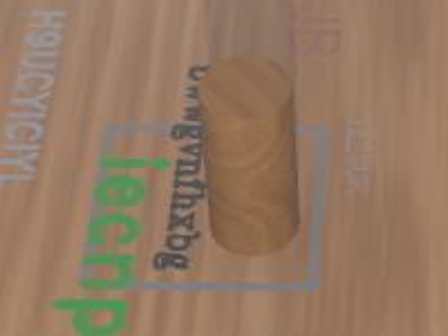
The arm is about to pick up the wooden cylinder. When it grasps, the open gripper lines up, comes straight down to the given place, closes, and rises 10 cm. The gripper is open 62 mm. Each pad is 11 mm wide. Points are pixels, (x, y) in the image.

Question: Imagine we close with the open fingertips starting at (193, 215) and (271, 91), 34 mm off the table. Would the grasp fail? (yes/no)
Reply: no
